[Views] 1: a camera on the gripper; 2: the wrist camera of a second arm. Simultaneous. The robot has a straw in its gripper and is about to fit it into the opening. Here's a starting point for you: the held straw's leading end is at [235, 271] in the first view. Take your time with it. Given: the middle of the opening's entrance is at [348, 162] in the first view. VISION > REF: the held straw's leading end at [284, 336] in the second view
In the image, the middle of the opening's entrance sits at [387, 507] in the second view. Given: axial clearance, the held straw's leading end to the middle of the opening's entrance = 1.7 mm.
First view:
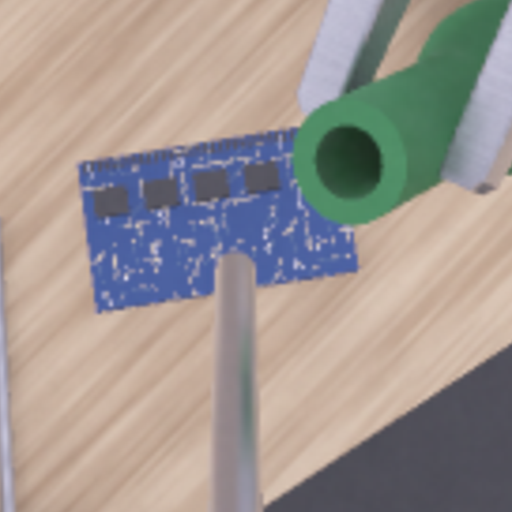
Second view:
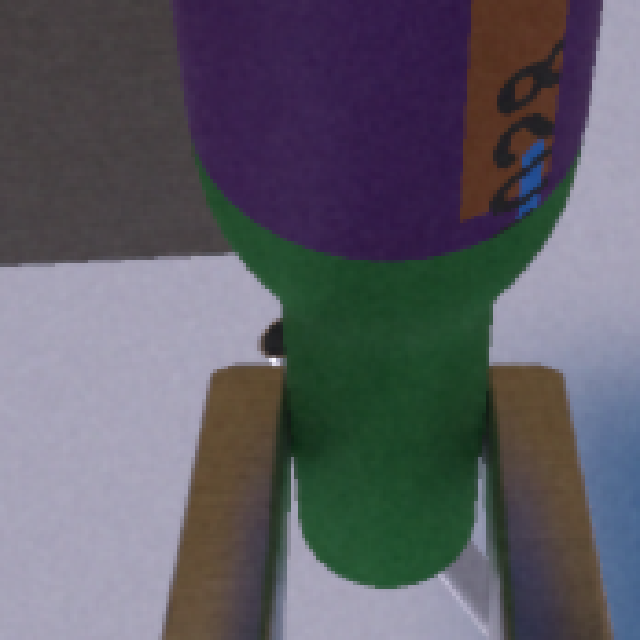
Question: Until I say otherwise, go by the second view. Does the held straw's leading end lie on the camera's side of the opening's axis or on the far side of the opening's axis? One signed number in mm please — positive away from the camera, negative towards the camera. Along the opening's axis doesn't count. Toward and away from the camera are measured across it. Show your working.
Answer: The second view: tip at [284, 336], opening at [387, 507]
The first view: tip at [235, 271], opening at [348, 162]
Let g be the gap along the axis, d the offset away from the second view's camera, and s the offset to the right in the second view
s ≈ -7.5 mm
In the second view it looks -14.0 mm out along the axis: 0.46 g - 0.89 d - 0.05 s = -14.0
In the first view it looks 16.8 mm out along the axis: 0.45 g + 0.69 d - 0.57 s = 16.8
Solving: g = 1.7 mm, d = 17.0 mm
=> +17.0

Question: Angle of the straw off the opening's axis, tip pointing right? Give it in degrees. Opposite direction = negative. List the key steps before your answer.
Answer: Tip at [284, 336]
30 mm back along its center line: [434, 531]
If it were straight, that would be at [298, 504]
The difference has a component of 133.8 px right
At about 10.78 px/mm, that's 133.8 / 10.78 = 12.4 mm
Its rear end leans asin(12.4 / 30) = 24° that way, so its tip points left
=> -24

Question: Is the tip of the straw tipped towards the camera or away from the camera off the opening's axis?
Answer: away
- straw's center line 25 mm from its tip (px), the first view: [235, 333]
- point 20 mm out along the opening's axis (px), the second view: [387, 614]
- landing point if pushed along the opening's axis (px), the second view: [283, 325]
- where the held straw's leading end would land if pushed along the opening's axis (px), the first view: [242, 267]
